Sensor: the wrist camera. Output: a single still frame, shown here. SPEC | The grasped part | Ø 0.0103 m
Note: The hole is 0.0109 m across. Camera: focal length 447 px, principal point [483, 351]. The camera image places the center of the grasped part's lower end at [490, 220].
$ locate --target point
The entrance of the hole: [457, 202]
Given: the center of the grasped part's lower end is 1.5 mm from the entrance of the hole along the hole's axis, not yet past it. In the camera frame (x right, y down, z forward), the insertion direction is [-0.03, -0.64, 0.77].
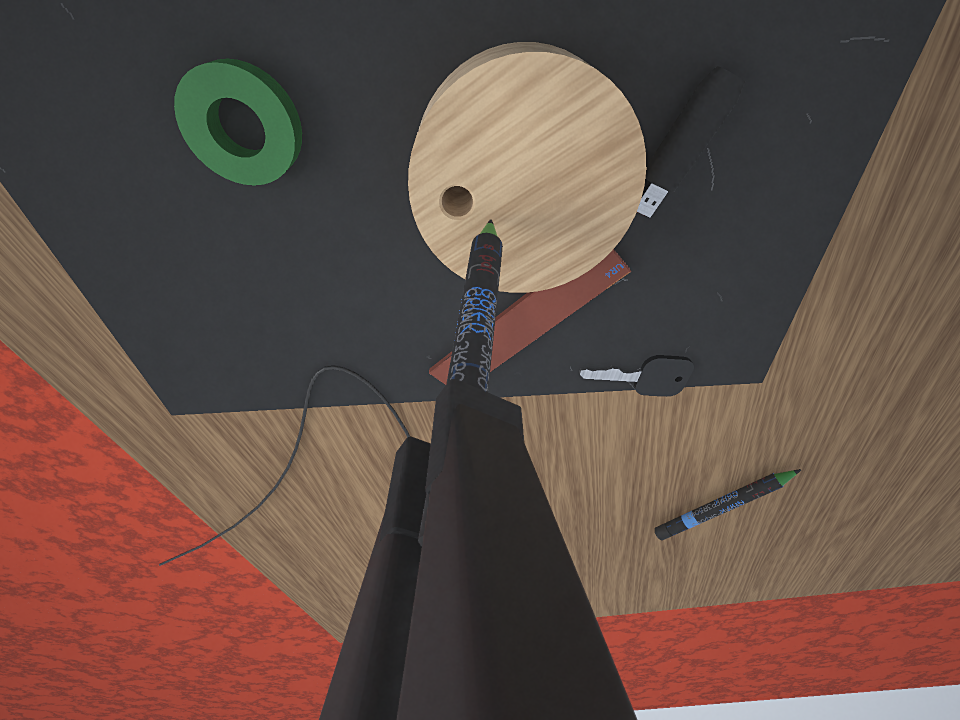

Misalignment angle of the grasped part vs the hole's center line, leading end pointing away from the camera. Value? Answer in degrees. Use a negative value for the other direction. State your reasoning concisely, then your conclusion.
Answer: If it were straight, the grasped part would be seen about 23° from end-on
It's seen about 32° from end-on
Its back end leans 32 - 23 = 9° farther from the camera, so its leading end points closer to the camera
Answer: -9
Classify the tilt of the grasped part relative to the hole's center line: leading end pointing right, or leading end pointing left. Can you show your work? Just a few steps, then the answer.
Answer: Leading end at [490, 220]
50 mm back along its center line: [476, 319]
If it were straight, that would be at [498, 297]
The difference has a component of 21.3 px left
At about 3.66 px/mm, that's 21.3 / 3.66 = 5.8 mm
Its back end leans asin(5.8 / 50) = 7° that way, so its leading end points right
Answer: right
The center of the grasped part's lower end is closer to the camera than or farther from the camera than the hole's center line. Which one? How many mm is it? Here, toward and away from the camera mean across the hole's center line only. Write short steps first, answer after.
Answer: Leading end at [490, 220], hole at [457, 202]
Gap along the axis ≈ 1.5 mm
Pushed straight in, it lands at [490, 218]
Its miss has a component of 17.0 px farther from the camera
Scale that way ≈ 2.76 px/mm
Offset = 17.0 / 2.76 = 6.2 mm
Answer: 6.2 mm farther
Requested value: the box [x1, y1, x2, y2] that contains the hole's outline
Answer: [441, 186, 472, 217]
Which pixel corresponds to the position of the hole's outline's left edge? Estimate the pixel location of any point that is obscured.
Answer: [441, 203]
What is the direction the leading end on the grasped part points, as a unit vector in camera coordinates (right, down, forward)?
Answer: [0.09, -0.74, 0.66]
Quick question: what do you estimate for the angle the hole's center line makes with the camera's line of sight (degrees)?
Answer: 21
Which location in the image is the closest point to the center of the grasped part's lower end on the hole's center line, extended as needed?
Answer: [457, 204]
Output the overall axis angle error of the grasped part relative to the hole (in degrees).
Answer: 11
